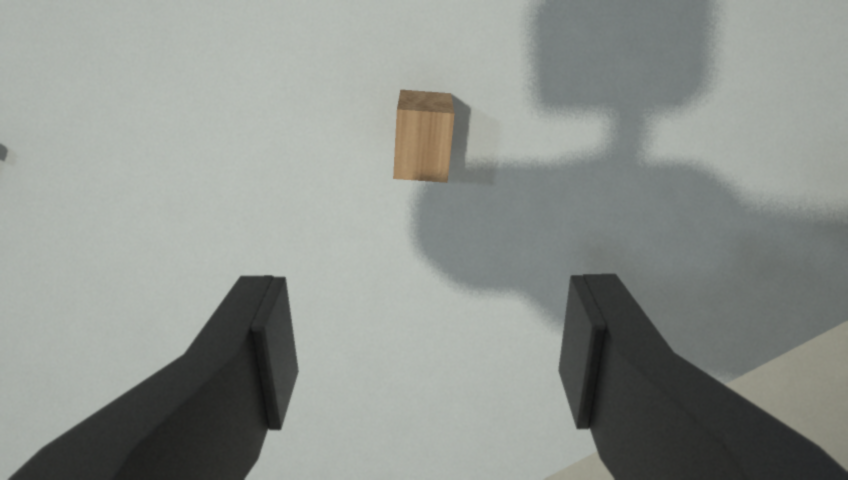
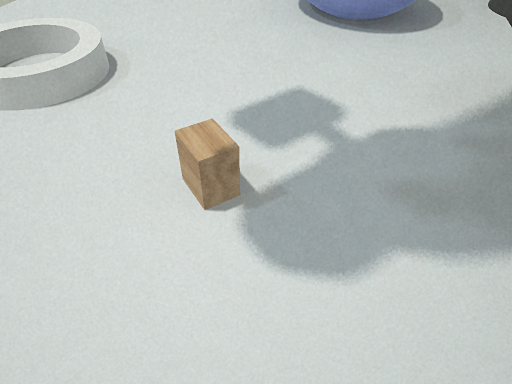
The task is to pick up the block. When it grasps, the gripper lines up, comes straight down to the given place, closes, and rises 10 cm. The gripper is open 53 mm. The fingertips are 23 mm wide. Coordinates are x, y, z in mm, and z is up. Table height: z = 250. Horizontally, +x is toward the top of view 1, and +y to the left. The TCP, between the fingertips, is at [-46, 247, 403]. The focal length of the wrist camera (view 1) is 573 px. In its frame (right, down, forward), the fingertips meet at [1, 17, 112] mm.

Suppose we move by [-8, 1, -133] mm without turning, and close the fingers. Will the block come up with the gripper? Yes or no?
Yes

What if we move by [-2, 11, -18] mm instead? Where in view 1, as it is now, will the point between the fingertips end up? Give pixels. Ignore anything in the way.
[381, 283]

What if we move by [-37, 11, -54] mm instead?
[393, 320]
